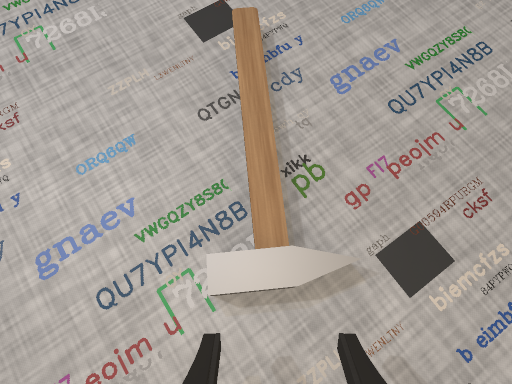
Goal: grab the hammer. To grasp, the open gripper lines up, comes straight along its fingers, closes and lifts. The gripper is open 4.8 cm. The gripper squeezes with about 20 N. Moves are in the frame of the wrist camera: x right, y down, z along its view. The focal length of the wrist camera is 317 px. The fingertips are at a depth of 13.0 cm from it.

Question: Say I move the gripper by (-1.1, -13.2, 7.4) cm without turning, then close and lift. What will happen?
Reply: It swings in the fingers, since they grip too far from its center of mass.
